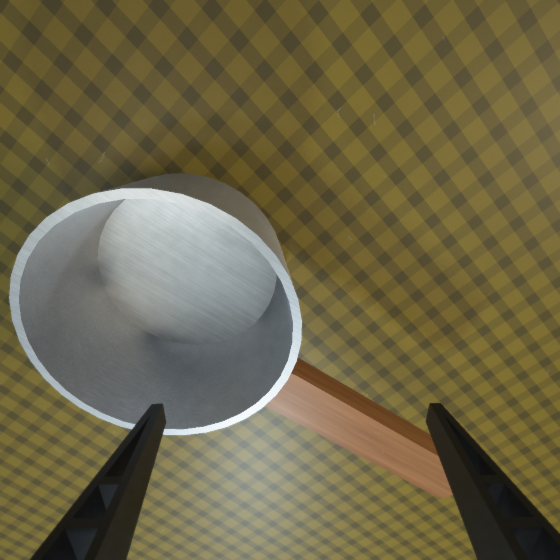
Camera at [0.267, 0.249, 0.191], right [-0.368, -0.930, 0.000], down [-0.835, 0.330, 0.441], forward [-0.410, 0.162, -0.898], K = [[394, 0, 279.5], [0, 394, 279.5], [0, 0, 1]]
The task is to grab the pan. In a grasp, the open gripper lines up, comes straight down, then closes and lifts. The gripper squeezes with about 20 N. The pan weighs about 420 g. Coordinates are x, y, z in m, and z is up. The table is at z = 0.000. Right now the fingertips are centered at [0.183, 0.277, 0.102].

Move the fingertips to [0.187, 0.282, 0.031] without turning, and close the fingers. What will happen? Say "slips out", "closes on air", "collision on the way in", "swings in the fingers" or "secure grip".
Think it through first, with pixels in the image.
Open fingertips: [191, 296] and [363, 295]
Their height above the table: 0.031 m
Way in: clear.
The fingers overlap it by 0.029 m from their tips.
Width at the pads: 0.007 m
Once gripped, the pads press on it about 5° from head-on.
Weight: about 420 g
Center of mass: [195, 299], 0.046 m horizontally from the middle of where it's gripped
The pads can hold that.
Answer: secure grip
